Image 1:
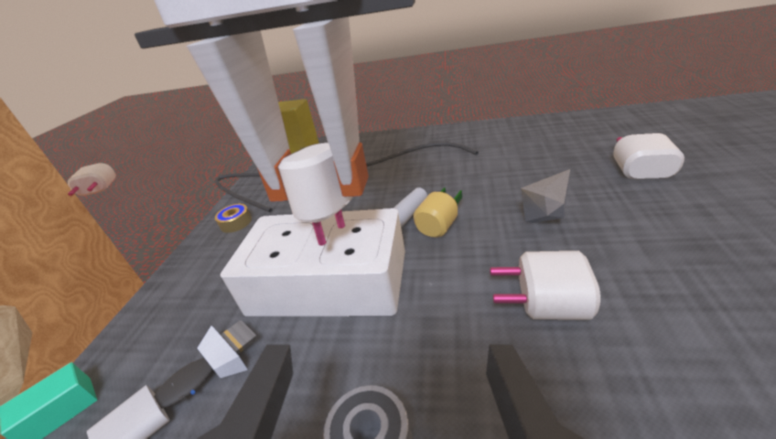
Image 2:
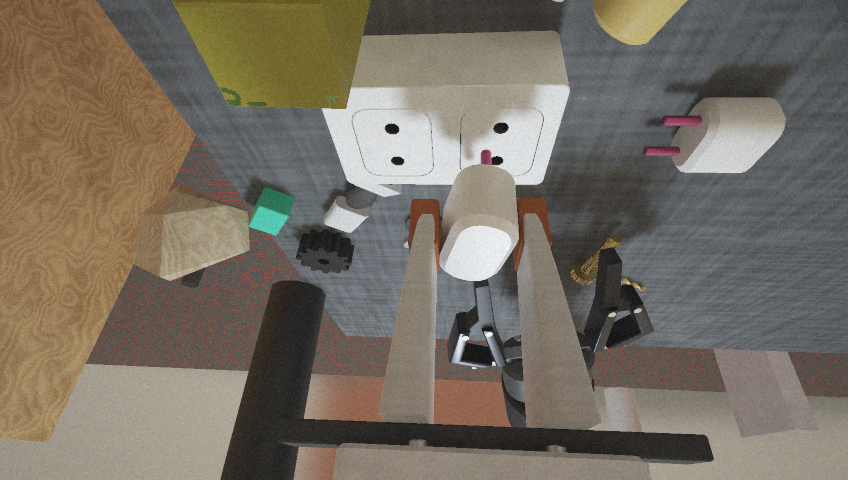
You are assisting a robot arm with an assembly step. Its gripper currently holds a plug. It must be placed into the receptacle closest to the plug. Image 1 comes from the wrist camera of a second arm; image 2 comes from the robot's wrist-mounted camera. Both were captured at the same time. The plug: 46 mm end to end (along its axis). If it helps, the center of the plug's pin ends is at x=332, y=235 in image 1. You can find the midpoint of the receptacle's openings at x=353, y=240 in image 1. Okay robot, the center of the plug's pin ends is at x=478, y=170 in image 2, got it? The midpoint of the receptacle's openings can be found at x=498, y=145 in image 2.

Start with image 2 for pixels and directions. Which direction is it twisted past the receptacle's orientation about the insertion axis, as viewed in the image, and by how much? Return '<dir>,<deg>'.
clockwise,16
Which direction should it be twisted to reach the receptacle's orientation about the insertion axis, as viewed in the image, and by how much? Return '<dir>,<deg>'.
counterclockwise,16
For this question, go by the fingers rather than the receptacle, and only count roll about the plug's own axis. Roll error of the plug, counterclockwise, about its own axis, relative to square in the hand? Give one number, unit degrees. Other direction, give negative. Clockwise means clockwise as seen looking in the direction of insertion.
-17
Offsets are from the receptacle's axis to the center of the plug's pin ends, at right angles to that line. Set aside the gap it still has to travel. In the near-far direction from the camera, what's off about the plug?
It's too far from the camera.
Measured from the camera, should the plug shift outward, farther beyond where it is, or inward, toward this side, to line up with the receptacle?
Inward
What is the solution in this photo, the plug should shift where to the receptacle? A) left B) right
B
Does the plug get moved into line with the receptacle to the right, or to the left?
right
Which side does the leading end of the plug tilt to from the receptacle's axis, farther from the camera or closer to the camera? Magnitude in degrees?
10° farther
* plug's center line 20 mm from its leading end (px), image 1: x=323, y=201
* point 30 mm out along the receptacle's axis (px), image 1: x=340, y=194
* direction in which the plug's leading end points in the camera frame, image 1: [0.17, 0.90, 0.41]
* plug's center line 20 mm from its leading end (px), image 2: x=477, y=203
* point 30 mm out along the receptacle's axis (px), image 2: x=501, y=203
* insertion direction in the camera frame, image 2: [0.06, -0.86, 0.51]
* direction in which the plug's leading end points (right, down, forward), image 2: [0.10, -0.75, 0.65]
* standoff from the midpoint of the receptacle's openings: 9 mm
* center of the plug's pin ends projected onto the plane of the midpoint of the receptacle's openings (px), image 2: x=478, y=155
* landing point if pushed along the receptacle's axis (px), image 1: x=336, y=247
